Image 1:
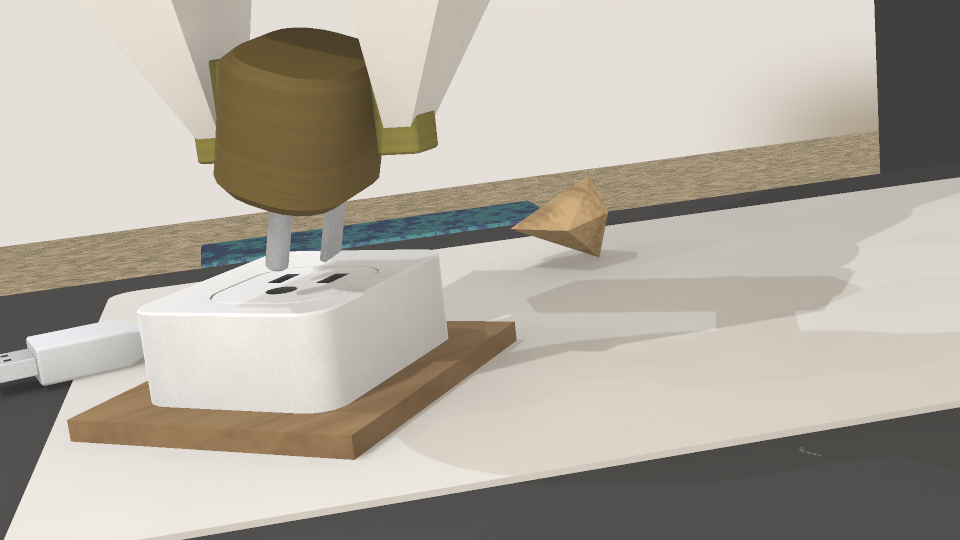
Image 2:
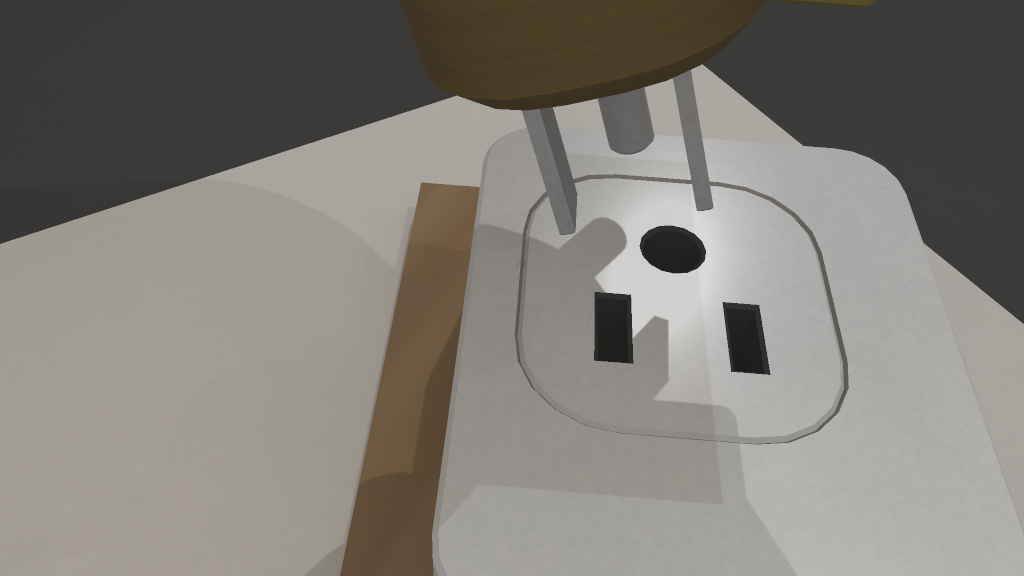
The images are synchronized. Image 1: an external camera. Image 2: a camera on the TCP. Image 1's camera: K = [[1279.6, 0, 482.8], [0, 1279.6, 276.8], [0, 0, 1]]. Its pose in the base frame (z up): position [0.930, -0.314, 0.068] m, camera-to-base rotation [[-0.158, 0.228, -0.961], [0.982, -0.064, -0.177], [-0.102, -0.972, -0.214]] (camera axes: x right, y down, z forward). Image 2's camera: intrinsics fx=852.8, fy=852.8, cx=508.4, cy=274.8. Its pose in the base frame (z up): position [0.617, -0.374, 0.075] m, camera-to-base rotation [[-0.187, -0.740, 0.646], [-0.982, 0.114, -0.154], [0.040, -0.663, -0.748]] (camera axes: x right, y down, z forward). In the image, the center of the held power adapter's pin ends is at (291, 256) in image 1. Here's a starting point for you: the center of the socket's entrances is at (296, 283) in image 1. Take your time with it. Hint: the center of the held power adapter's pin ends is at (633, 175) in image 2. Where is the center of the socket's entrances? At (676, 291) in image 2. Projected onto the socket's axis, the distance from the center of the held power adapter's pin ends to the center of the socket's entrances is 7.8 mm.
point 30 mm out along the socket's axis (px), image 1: (277, 147)
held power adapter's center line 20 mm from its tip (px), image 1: (299, 169)
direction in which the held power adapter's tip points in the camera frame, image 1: [-0.14, 0.88, 0.46]
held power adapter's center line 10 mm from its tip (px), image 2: (613, 86)
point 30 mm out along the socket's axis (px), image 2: (752, 27)
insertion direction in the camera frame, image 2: [-0.04, 0.66, 0.75]
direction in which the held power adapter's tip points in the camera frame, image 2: [0.28, 0.75, 0.60]
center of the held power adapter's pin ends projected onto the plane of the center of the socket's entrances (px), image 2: (622, 230)
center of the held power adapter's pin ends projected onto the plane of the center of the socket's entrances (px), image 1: (296, 292)

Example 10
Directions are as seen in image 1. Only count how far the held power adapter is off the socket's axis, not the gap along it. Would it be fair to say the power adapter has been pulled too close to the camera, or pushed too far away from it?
pulled

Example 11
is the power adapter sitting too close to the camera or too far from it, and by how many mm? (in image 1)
too close to the camera, 10 mm

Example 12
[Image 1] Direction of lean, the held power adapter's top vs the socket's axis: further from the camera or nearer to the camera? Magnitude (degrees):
18° nearer

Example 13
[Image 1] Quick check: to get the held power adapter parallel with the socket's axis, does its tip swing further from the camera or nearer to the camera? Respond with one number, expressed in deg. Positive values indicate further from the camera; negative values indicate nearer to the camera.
-18

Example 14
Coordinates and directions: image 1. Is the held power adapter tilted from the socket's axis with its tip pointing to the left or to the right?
left

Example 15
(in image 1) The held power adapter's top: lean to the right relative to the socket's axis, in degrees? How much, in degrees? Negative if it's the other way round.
11

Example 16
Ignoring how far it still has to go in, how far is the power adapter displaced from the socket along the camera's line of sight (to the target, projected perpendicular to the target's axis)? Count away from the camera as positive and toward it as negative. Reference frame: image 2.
+7 mm
